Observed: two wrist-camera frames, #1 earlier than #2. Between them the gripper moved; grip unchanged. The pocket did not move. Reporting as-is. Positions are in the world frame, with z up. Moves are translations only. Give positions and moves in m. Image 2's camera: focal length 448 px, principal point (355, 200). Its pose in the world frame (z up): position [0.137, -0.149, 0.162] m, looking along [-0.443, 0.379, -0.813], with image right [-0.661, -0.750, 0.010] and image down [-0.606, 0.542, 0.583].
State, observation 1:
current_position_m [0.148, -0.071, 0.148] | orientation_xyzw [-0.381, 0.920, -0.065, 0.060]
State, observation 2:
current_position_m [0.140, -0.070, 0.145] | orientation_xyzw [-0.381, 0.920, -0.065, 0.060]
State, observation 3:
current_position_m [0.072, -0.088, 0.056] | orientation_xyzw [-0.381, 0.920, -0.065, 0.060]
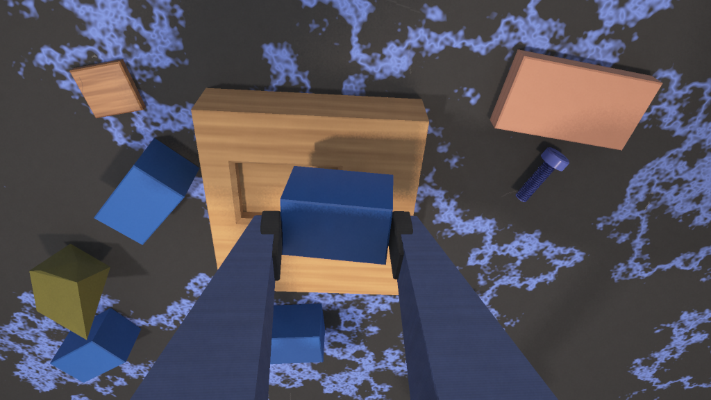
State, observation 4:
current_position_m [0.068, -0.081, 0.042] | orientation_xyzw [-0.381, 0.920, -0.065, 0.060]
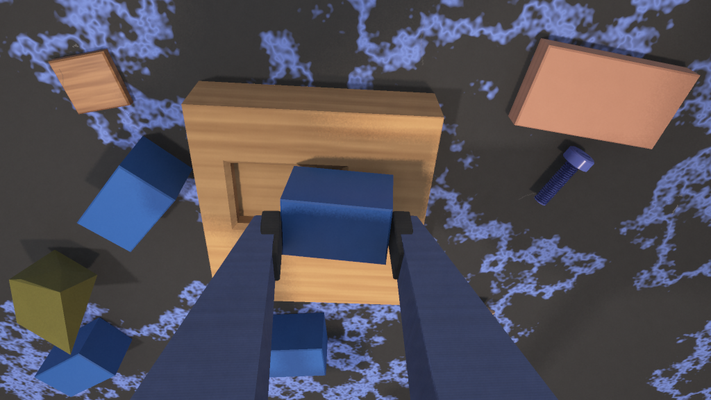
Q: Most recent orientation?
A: [-0.381, 0.920, -0.065, 0.060]
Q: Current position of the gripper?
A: [0.068, -0.081, 0.042]
